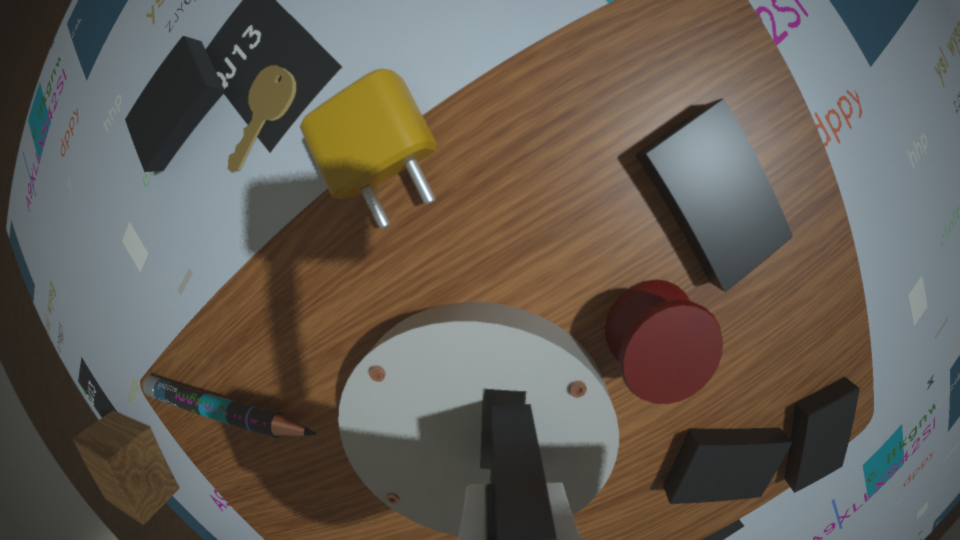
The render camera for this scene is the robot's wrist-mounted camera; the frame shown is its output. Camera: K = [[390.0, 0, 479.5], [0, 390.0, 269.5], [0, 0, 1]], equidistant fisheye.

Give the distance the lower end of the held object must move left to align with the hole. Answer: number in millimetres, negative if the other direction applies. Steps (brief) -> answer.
Tip at (509, 443), hole at (501, 433)
Gap along the axis ≈ 3.0 mm
Pushed straight in, it lands at (509, 438)
Its miss has a component of 8.2 px right
Scale that way ≈ 2.56 px/mm
Offset = 8.2 / 2.56 = 3.2 mm
So: 3.2
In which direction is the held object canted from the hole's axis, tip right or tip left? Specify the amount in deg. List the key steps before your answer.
Tip at (509, 443)
30 mm back along its center line: (514, 500)
If it were straight, that would be at (504, 498)
The difference has a component of 10.3 px right
At about 3.09 px/mm, that's 10.3 / 3.09 = 3.3 mm
Its back end leans asin(3.3 / 30) = 6° that way, so its tip points left
So: left, 6°
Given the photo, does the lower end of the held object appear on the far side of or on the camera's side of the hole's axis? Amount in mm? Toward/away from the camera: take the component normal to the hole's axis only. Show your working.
Tip at (509, 443), hole at (501, 433)
Gap along the axis ≈ 3.0 mm
Pushed straight in, it lands at (509, 438)
Its miss has a component of 5.0 px away from the camera
Scale that way ≈ 1.96 px/mm
Offset = 5.0 / 1.96 = 2.6 mm
So: far side, 2.6 mm
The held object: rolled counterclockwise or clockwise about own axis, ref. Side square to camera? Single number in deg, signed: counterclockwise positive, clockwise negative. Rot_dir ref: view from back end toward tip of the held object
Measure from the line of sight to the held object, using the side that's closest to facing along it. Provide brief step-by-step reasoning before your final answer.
Across its tip, its midline runs from (492, 443) to (525, 442)
Square to the camera, that would run from (492, 445) to (525, 441)
So it's rolled about 6° clockwise
So: -6
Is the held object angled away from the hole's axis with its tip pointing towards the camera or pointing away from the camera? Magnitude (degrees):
towards, 1°
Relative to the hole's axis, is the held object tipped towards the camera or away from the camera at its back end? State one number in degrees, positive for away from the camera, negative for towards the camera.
1
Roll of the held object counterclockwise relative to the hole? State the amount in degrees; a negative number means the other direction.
1
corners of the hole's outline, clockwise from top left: (482, 388), (526, 391), (518, 471), (479, 468)
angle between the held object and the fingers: 6°
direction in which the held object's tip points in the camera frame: [0.00, -0.26, 0.97]
